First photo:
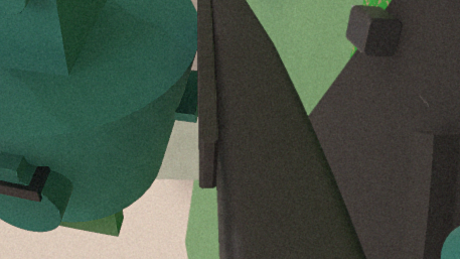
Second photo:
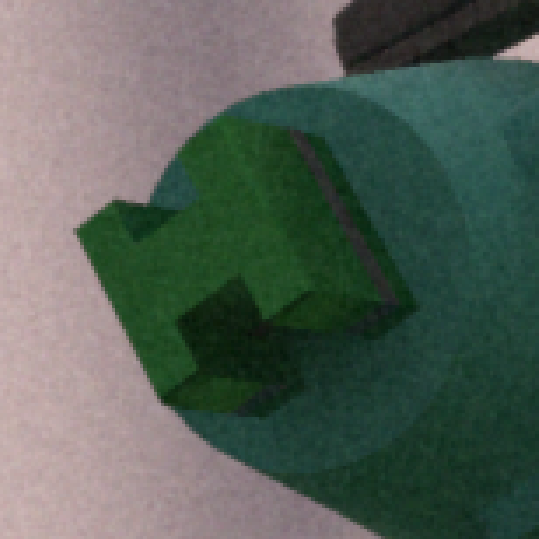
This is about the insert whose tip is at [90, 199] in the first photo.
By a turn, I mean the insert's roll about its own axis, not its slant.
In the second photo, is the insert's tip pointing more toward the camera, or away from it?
Toward
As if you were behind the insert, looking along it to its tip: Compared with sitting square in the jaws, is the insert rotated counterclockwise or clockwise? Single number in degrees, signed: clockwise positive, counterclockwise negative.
9
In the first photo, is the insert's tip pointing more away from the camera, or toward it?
Away
